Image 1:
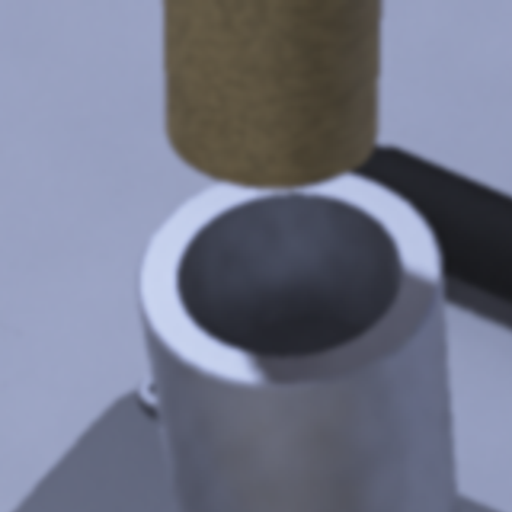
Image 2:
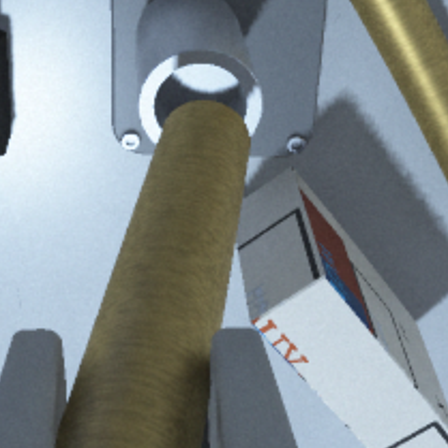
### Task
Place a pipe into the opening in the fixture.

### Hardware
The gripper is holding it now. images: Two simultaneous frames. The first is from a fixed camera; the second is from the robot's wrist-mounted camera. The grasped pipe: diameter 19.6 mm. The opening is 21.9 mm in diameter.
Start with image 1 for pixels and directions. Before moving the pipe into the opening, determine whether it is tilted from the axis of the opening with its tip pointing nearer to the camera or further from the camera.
nearer

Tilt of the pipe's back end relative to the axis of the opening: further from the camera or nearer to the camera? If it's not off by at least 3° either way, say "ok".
further

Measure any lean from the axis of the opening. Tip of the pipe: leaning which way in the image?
Left

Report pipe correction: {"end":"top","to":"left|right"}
{"end":"top","to":"left"}

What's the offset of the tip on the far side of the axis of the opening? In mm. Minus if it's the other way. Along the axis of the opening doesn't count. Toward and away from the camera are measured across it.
0
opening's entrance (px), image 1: x=289, y=273
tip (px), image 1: x=272, y=127
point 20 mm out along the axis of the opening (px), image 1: x=271, y=120
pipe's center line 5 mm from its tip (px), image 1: x=272, y=81
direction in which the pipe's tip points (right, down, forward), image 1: [-0.08, 0.70, 0.71]
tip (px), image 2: x=205, y=140
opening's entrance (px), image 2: x=200, y=106
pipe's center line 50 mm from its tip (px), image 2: x=175, y=262
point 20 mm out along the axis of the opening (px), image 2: x=206, y=142
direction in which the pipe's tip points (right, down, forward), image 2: [0.19, -0.66, 0.72]
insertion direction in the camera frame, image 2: [0.02, -0.67, 0.74]
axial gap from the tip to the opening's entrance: 19 mm
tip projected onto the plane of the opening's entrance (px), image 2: x=200, y=107
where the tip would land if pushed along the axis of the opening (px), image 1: x=289, y=272
